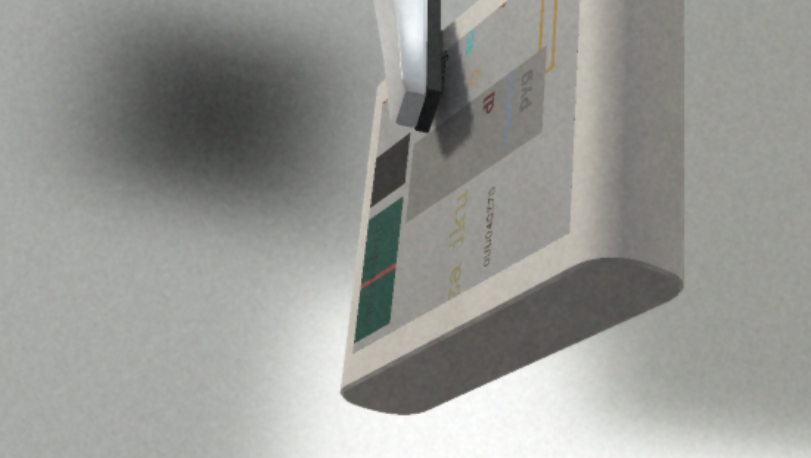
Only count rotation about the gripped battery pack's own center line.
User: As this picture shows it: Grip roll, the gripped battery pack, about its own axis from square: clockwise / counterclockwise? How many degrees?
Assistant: Clockwise, 18 degrees

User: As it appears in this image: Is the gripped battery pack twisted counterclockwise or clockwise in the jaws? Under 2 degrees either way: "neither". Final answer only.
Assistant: Clockwise

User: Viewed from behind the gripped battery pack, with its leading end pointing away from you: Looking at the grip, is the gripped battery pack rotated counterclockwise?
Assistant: Yes

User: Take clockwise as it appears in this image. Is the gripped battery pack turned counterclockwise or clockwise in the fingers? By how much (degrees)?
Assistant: Clockwise, 18 degrees
